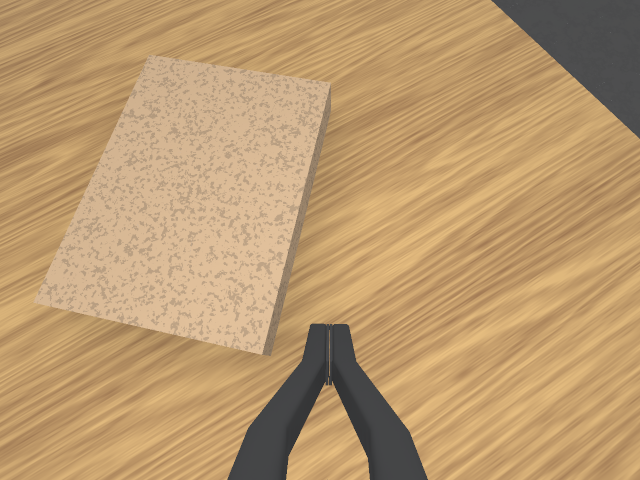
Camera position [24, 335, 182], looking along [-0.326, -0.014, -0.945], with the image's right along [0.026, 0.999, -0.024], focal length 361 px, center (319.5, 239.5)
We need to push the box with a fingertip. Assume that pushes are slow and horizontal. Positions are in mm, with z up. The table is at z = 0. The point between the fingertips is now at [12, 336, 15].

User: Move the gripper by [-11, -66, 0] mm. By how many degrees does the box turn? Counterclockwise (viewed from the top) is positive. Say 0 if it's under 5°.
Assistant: -24
